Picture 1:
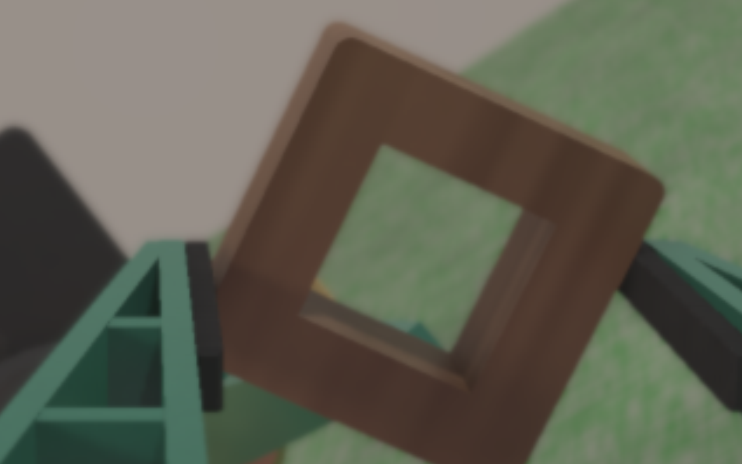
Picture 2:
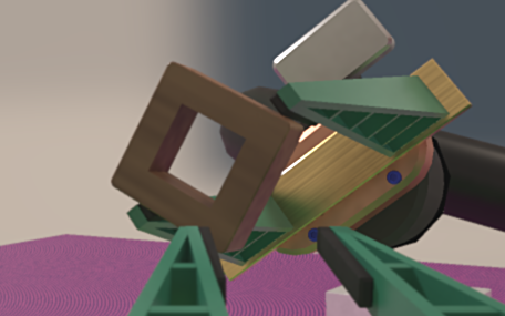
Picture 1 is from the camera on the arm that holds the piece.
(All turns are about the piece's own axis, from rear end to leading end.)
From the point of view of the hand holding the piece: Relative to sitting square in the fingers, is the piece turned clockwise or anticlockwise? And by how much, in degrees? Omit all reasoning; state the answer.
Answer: 25° clockwise
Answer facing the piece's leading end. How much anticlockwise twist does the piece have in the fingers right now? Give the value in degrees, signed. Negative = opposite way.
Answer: 25
